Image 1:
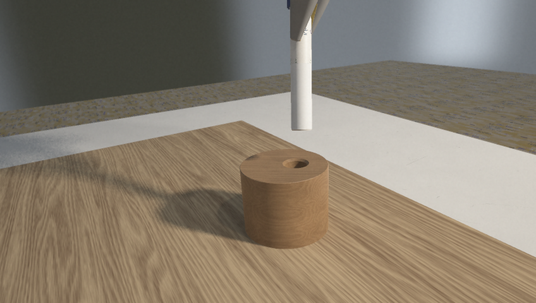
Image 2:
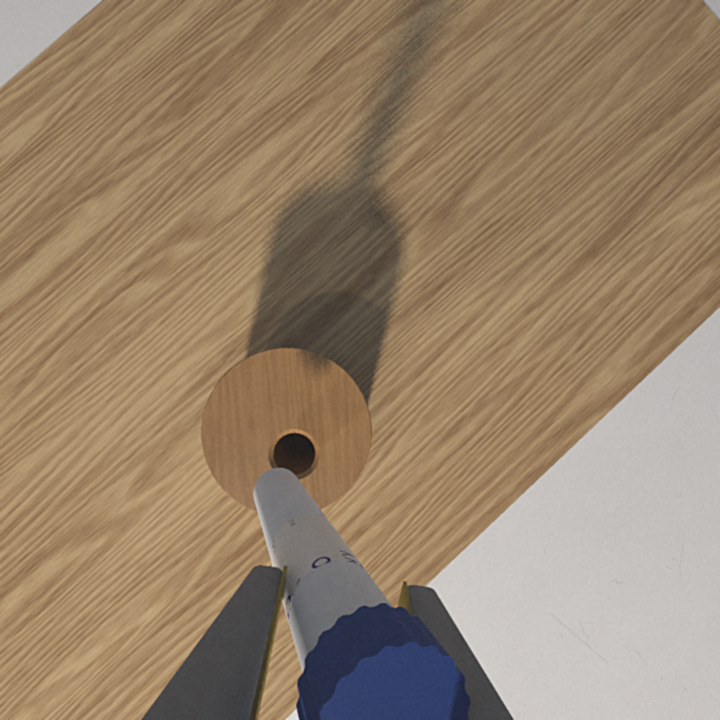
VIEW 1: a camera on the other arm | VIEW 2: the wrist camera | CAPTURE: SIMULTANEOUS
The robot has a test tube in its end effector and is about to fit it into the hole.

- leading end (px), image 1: (301, 130)
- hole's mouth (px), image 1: (295, 163)
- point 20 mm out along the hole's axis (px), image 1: (294, 137)
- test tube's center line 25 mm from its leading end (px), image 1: (301, 94)
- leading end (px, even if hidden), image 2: (276, 490)
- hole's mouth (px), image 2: (293, 454)
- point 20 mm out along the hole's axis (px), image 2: (287, 468)
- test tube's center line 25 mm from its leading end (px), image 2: (289, 516)
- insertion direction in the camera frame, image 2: [-0.04, 0.00, 1.00]
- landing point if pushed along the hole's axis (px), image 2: (286, 468)
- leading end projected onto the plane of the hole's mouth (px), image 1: (302, 164)

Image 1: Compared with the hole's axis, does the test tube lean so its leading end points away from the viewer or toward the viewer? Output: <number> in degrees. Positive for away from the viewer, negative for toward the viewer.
-16

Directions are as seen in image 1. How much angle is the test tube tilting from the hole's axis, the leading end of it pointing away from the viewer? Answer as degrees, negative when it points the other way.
-16

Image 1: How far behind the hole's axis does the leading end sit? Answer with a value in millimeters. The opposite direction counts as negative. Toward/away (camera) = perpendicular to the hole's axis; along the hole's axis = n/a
-3.5

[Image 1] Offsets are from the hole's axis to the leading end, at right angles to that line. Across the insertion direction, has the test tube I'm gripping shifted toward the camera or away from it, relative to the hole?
It has shifted toward the camera.

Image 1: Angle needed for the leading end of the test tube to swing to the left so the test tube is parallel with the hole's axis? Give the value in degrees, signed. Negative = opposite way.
-1

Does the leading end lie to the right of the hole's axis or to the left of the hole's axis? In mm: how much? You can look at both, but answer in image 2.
2.7 mm left

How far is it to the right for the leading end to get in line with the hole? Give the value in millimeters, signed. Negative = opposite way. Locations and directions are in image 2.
2.7
